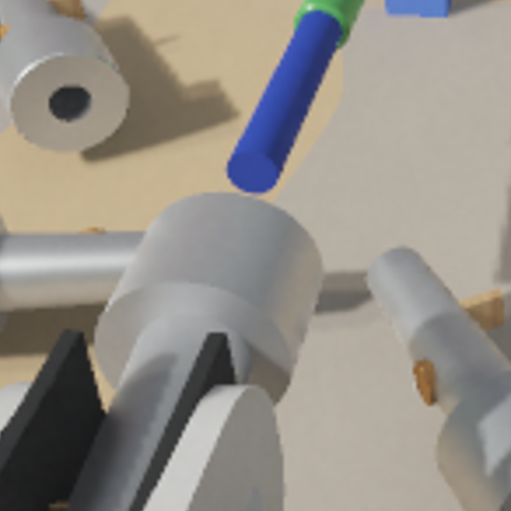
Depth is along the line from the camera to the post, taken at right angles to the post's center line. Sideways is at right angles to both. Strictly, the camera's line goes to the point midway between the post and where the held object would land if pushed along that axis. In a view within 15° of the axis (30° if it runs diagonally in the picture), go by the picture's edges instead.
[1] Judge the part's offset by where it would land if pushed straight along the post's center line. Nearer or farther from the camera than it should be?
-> nearer
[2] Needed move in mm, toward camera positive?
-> -7.4 mm
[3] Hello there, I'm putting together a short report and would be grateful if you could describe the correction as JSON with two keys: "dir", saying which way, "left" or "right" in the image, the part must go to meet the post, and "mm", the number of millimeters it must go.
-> {"dir": "left", "mm": 2.4}
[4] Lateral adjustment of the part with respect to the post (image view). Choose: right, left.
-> Left
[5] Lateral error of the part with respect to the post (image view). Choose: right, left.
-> Right
